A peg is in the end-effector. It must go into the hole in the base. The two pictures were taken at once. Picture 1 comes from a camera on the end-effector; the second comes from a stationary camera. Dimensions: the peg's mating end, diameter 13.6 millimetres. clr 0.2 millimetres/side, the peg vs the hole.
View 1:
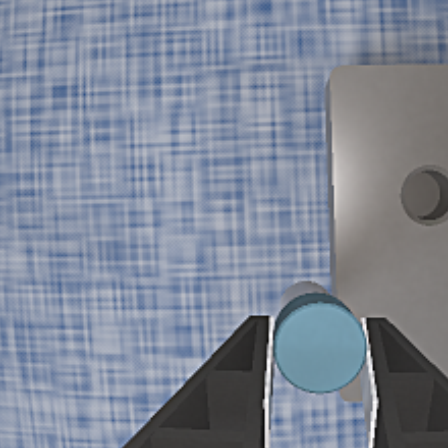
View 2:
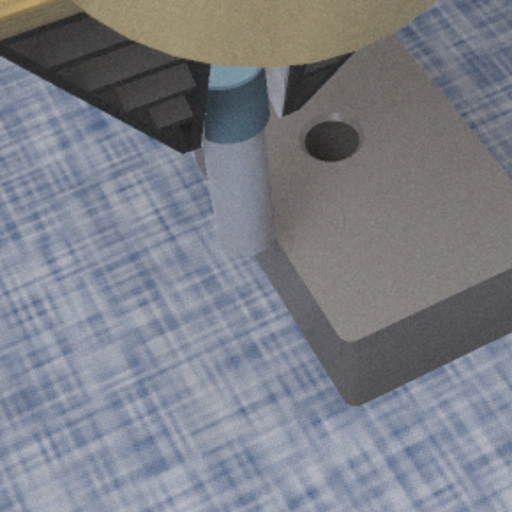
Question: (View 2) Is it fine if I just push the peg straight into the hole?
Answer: Not yet. Tilt the peg's rear end 3 degrees nearer to the camera, pivoting on its tip. Shift the peg 22.8 mm to the right and 38.0 mm further from the camera. Then slide it straight in.
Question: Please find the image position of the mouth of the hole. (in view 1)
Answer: (430, 195)
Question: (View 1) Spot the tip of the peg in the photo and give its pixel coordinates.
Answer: (306, 307)
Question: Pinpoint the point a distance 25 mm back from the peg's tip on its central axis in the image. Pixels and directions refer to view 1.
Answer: (311, 323)
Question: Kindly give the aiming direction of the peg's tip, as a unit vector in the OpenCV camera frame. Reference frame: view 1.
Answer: [-0.06, 0.09, 0.99]
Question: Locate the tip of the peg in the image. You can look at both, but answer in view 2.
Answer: (247, 233)
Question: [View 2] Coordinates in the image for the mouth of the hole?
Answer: (331, 137)
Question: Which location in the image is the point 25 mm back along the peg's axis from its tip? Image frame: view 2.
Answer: (236, 157)
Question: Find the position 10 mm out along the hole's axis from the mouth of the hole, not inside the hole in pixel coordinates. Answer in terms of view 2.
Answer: (329, 110)
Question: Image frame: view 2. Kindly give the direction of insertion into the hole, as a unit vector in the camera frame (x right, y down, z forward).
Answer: [0.05, 0.64, 0.77]
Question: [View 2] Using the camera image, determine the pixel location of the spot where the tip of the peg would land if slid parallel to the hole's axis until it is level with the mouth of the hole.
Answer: (252, 267)
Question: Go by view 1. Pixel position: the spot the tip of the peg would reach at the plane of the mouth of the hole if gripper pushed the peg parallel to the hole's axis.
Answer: (305, 298)
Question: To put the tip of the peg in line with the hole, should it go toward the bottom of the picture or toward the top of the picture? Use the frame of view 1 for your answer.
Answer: up
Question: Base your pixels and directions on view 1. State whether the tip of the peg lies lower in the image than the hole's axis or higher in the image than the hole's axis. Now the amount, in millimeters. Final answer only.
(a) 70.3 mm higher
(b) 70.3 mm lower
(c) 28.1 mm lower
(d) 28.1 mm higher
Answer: c
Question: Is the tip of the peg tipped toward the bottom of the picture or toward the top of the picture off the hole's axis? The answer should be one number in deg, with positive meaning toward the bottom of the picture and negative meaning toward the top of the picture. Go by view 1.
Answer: +2
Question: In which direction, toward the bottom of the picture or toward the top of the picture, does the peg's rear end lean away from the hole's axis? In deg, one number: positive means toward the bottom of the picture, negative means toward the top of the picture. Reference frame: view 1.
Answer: -2
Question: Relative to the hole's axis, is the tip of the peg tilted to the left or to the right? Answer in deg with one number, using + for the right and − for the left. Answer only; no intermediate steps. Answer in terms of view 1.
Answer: -1
